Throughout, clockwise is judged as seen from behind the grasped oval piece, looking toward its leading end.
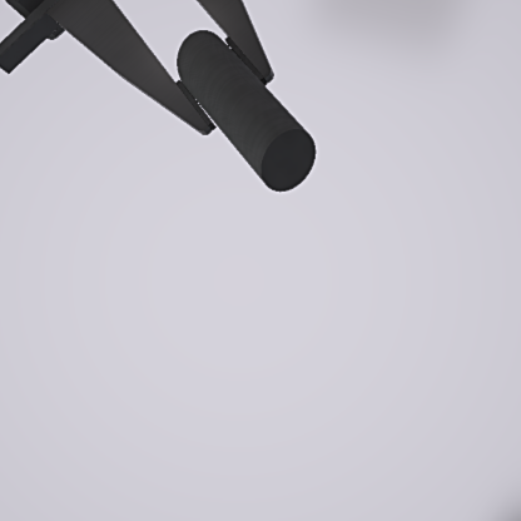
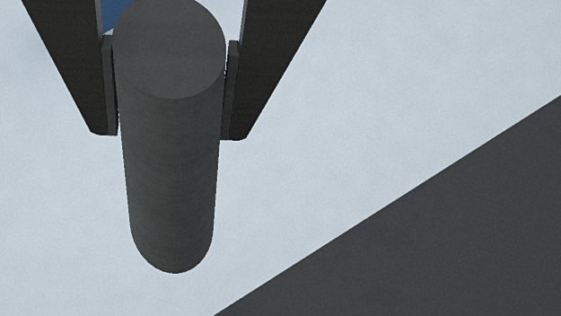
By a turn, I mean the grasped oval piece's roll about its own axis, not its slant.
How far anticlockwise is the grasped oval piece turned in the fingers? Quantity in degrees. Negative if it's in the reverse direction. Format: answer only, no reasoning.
8
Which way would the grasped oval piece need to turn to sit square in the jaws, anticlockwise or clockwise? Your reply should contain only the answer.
clockwise
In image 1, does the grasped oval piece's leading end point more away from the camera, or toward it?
toward
